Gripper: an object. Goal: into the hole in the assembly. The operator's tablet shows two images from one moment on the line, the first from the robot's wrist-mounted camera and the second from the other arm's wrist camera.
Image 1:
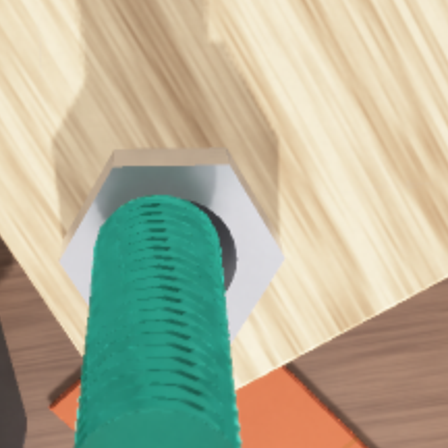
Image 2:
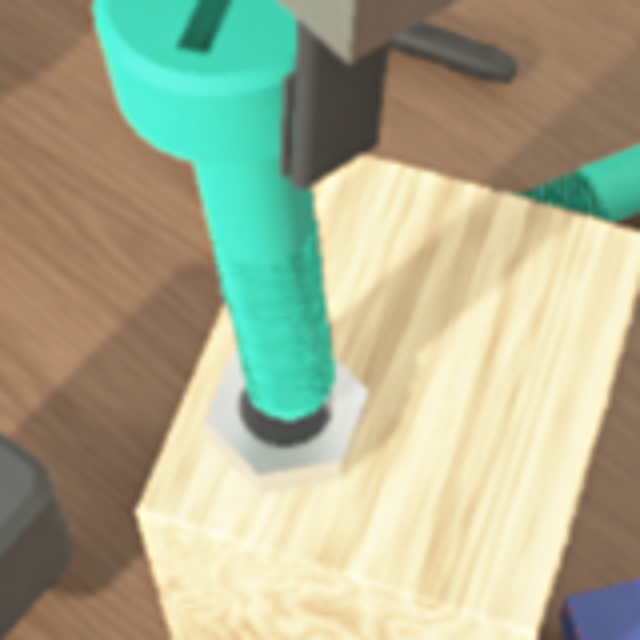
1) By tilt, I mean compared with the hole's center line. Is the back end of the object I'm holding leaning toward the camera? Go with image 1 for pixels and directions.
No.
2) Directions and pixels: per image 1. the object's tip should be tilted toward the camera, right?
no
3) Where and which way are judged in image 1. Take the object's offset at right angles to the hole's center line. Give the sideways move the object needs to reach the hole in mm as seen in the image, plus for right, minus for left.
+2 mm
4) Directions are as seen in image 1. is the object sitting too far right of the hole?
no
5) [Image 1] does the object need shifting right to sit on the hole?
yes
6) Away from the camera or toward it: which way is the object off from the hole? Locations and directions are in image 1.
toward
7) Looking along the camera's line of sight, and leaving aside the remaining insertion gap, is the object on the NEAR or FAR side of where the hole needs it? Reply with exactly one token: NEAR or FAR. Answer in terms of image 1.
NEAR
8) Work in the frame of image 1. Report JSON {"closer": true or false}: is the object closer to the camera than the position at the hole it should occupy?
{"closer": true}
